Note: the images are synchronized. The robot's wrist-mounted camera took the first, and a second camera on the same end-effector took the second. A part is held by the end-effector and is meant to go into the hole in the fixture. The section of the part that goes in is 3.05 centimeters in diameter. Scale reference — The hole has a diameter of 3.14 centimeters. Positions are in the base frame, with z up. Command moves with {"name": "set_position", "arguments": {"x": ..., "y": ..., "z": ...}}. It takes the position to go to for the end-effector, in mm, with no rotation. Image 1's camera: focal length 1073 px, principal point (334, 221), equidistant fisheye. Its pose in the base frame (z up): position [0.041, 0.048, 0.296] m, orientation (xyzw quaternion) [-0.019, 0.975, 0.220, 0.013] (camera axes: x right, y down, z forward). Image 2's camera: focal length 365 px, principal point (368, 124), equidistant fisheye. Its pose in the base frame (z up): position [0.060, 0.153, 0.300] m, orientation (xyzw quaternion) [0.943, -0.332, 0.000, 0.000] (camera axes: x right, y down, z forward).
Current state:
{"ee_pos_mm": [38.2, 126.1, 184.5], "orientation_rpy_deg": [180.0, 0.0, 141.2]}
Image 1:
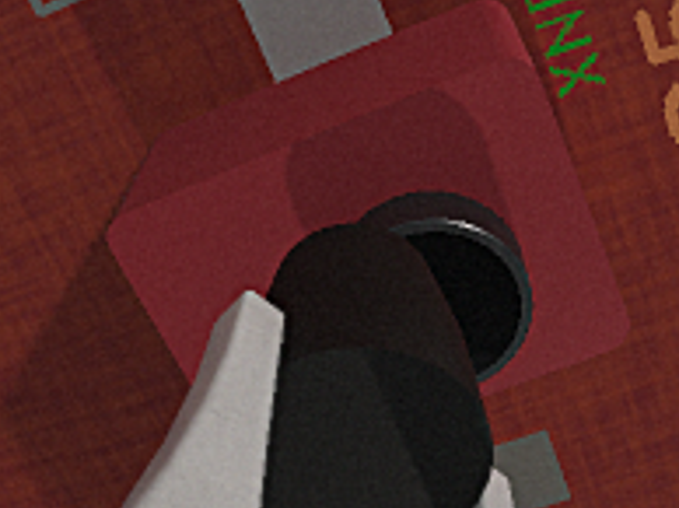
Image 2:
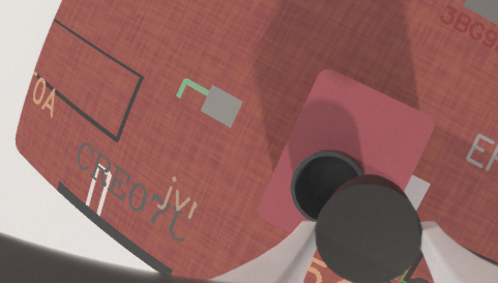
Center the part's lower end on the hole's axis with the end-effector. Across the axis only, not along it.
{"name": "set_position", "arguments": {"x": 24.3, "y": 139.9, "z": 184.5}}
